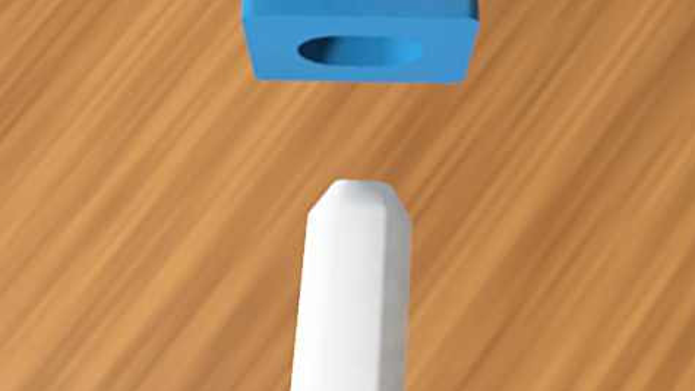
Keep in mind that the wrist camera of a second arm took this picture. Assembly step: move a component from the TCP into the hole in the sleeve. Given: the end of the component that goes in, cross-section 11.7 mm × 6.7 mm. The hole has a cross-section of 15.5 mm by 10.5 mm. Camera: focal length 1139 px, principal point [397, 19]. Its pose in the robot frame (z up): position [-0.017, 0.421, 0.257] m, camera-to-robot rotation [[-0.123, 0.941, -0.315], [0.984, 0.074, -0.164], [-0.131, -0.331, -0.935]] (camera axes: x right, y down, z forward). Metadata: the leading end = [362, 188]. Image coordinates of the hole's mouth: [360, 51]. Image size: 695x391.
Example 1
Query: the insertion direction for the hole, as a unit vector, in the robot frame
[-0.99, -0.13, -0.05]
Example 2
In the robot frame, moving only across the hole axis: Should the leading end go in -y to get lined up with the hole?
yes
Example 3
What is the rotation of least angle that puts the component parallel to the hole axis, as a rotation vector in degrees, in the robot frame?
[-2, 13, 1]
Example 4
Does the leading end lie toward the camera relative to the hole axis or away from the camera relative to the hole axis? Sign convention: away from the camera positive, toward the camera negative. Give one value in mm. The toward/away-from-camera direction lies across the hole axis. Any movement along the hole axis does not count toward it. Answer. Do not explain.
-2
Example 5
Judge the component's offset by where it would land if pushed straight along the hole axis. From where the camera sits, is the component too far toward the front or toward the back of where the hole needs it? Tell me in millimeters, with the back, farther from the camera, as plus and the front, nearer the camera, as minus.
-2 mm
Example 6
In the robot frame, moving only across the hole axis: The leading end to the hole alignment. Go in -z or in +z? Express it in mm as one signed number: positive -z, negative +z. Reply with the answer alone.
2
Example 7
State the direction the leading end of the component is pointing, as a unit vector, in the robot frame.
[-0.95, -0.11, -0.28]
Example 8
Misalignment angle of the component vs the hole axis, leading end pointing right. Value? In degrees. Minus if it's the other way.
2.9
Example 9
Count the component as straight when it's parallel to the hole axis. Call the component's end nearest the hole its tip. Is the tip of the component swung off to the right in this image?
Yes.
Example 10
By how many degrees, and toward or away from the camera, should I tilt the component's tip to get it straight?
12.7 degrees, toward the camera.
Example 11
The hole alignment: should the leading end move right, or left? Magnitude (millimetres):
left, 1 mm
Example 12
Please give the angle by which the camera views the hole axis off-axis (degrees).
69.2°
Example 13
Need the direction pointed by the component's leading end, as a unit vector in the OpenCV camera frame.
[0.05, -0.81, 0.58]
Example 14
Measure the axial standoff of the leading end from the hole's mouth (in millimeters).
18 mm
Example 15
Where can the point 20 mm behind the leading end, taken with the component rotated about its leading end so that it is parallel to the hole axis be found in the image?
[360, 368]
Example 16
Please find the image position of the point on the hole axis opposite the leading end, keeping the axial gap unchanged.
[357, 193]
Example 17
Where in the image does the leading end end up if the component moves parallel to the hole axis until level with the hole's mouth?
[364, 45]
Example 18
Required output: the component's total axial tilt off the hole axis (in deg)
13.1°
